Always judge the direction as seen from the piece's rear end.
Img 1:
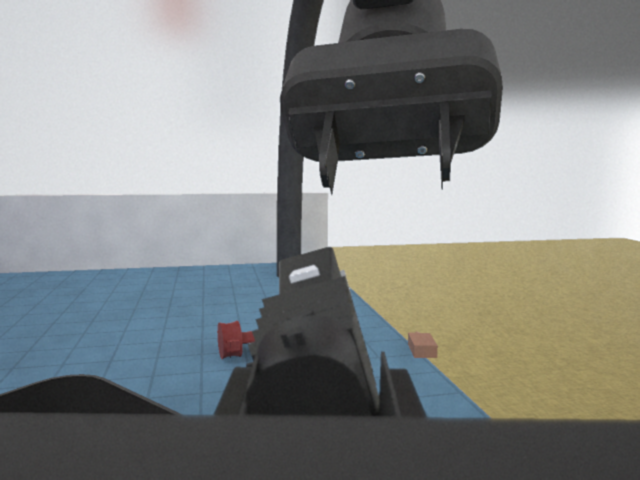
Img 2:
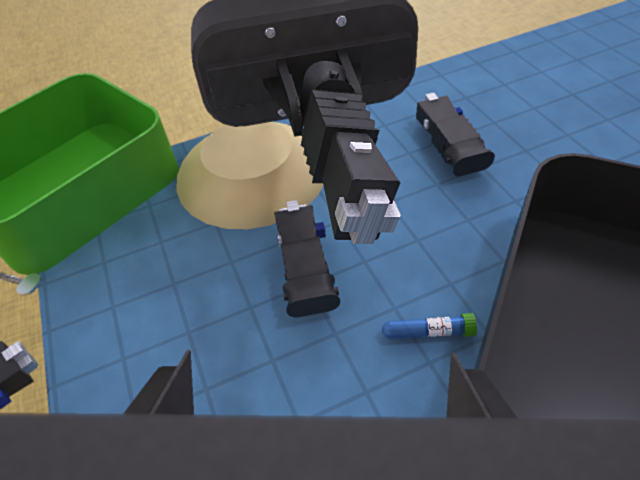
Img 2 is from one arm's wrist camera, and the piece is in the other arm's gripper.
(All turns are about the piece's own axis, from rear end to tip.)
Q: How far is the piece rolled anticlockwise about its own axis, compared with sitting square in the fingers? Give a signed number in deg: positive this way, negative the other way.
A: 16.7
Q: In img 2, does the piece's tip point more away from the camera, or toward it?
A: toward
